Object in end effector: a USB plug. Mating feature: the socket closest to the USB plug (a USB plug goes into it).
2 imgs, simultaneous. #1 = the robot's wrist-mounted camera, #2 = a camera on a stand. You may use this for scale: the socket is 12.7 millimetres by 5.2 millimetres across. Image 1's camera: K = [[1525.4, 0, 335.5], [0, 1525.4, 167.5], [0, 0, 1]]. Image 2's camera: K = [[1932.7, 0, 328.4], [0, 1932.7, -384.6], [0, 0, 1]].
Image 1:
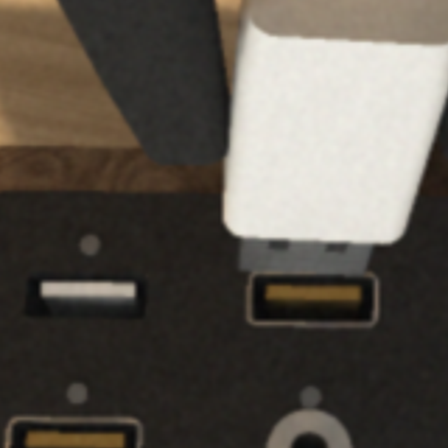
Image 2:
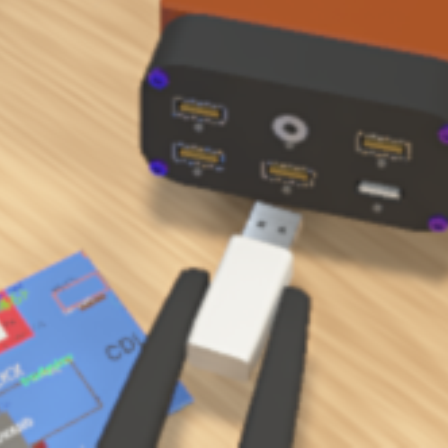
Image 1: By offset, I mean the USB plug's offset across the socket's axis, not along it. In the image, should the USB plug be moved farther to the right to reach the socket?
Yes
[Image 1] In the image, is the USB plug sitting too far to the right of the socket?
No
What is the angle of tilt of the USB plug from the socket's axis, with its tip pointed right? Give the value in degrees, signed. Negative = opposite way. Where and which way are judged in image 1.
-6.7
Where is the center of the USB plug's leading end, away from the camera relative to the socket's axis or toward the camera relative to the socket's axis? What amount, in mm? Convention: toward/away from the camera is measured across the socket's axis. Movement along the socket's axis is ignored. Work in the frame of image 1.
away, 0.4 mm
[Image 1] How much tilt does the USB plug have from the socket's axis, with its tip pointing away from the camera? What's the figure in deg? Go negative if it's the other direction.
-6.7
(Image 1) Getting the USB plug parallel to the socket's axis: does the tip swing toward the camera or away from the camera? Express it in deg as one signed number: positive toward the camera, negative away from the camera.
-6.7
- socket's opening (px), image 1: (312, 298)
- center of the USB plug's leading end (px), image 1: (301, 253)
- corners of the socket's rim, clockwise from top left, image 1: (251, 273), (374, 275), (374, 323), (249, 321)
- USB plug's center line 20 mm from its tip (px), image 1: (323, 145)
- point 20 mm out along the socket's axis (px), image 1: (309, 228)
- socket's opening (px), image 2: (287, 174)
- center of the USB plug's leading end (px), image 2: (279, 213)
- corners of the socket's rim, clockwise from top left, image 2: (263, 161), (312, 171), (311, 186), (262, 176)
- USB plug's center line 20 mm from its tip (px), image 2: (251, 281)
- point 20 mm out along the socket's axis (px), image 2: (269, 235)
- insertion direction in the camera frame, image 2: [0.21, -0.50, 0.84]
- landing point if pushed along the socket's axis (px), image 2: (290, 175)
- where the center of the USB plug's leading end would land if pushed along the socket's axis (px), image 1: (304, 295)
